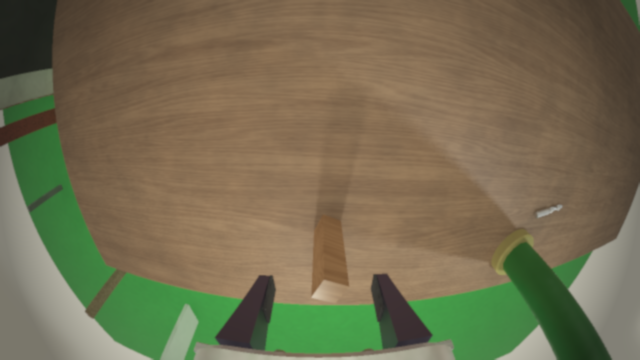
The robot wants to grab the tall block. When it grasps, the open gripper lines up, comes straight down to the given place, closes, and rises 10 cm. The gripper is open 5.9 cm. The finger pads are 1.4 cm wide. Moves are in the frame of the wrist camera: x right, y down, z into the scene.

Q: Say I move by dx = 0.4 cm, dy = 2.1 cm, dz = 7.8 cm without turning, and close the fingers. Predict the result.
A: It's held firmly, and lifts cleanly.

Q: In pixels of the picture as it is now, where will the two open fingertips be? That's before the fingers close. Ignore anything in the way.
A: [295, 268] and [357, 267]
